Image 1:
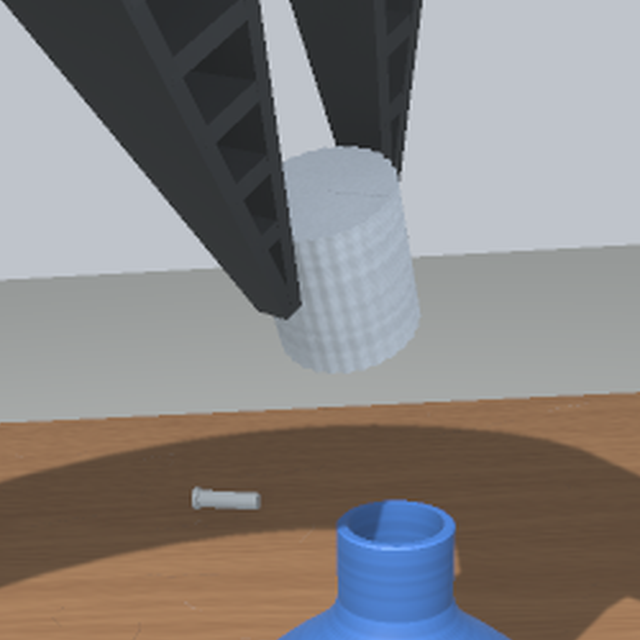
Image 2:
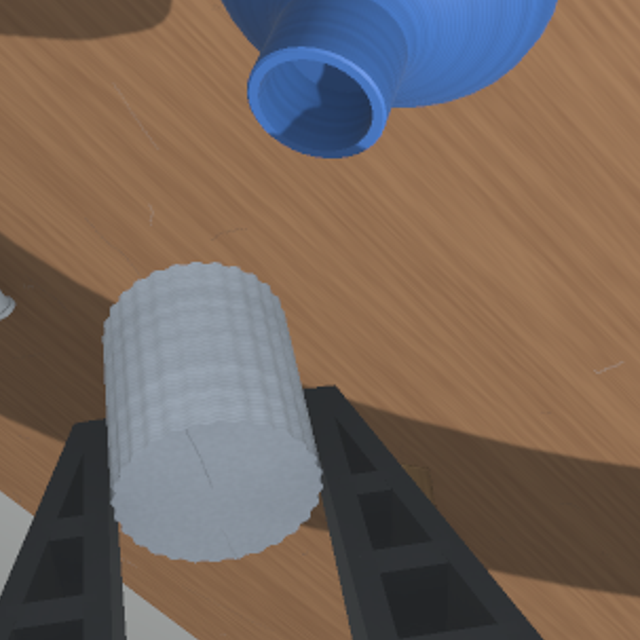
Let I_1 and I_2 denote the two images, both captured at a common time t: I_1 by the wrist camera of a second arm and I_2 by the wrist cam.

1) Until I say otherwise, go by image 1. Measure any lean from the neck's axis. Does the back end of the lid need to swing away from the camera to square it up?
Yes
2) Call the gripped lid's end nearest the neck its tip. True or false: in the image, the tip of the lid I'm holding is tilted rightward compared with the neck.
True
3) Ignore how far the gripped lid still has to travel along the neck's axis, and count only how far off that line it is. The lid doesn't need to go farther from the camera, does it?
No, it doesn't.
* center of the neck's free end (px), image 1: (395, 522)
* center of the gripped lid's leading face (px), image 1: (349, 324)
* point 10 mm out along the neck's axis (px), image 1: (395, 472)
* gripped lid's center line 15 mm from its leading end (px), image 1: (334, 260)
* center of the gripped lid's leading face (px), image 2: (194, 332)
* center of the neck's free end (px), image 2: (314, 106)
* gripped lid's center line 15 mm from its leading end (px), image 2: (205, 410)
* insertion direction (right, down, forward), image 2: [0.33, -0.67, 0.66]
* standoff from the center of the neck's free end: 32.6 mm
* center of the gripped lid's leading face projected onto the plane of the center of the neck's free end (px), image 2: (263, 178)
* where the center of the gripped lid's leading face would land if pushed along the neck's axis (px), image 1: (351, 486)
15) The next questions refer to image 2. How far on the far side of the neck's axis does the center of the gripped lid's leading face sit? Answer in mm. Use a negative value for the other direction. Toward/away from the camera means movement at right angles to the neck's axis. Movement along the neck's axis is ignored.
+19.0
